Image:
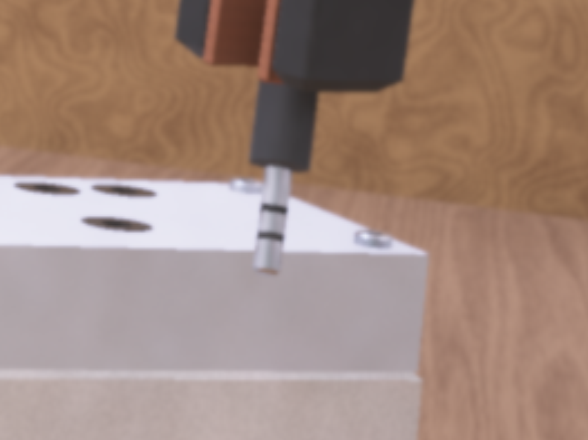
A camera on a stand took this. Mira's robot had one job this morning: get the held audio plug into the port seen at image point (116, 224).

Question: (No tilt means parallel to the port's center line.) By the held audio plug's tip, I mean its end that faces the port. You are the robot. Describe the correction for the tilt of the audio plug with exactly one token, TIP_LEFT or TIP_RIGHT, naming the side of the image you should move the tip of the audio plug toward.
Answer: TIP_RIGHT
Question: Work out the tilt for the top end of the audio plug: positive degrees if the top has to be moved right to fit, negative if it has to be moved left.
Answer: -2°
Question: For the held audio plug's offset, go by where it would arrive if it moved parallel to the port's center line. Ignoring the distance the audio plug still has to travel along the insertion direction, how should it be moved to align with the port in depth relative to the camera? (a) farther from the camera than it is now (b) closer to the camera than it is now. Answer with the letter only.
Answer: a
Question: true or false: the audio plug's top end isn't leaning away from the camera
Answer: false
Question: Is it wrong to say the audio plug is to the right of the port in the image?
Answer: No
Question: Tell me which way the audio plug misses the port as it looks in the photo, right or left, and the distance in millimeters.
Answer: Right, 20.0 millimeters
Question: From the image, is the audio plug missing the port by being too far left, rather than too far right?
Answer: No
